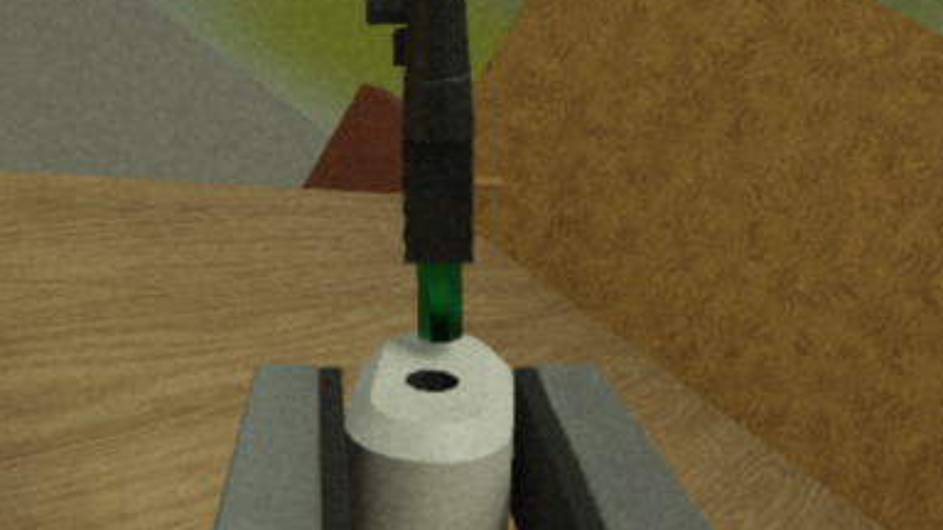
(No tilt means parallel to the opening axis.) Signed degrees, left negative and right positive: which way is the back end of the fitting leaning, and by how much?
-2°
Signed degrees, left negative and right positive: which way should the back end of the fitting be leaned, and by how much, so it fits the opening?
+2°
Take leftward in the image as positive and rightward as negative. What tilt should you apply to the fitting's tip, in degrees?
2°
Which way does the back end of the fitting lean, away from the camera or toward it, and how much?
Toward the camera, 2 degrees.
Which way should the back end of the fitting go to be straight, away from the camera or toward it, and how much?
Away from the camera, 2 degrees.
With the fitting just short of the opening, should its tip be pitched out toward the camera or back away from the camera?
Out toward the camera
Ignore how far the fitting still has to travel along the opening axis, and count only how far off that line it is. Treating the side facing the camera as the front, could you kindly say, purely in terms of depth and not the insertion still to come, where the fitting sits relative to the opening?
Behind it
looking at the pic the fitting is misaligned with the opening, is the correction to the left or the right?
to the left
